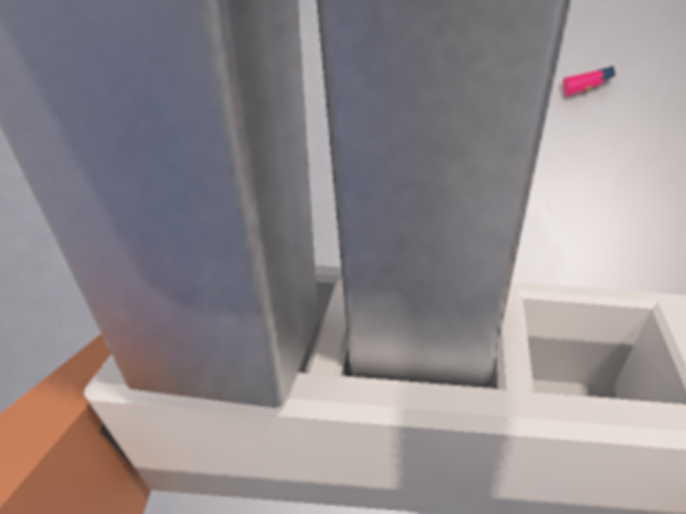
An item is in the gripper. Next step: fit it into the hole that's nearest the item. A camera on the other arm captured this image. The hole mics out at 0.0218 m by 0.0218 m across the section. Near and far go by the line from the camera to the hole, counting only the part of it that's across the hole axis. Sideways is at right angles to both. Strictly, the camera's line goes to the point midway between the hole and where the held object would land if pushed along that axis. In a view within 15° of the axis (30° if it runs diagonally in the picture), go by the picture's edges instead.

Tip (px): (231, 346)
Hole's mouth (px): (250, 313)
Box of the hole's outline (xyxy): [145, 268, 335, 368]
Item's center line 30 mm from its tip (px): (174, 105)
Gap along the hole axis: 0.8 mm
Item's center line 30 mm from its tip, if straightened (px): (152, 104)
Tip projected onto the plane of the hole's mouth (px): (233, 351)

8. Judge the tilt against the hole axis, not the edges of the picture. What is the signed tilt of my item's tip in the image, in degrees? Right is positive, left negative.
-3°

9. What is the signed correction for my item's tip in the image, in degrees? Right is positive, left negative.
3°

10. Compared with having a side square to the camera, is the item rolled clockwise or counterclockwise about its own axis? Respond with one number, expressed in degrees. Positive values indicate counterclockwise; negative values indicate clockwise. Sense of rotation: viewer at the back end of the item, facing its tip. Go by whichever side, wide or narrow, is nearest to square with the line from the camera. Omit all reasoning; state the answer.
-28

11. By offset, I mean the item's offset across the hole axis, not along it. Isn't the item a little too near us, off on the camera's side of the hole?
Yes

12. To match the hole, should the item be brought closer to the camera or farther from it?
Farther
